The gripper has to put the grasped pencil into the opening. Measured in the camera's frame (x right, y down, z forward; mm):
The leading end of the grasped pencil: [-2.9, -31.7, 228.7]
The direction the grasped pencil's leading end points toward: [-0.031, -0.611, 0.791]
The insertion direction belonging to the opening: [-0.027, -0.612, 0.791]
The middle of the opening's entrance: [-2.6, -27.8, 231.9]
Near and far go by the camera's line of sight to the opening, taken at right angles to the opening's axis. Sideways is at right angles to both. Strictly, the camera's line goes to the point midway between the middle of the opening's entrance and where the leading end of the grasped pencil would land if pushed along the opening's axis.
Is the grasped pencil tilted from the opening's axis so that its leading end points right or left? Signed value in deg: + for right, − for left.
0
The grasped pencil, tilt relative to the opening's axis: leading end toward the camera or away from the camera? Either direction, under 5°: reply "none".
none
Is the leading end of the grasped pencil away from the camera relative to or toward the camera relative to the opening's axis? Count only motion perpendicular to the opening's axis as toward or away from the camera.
Toward
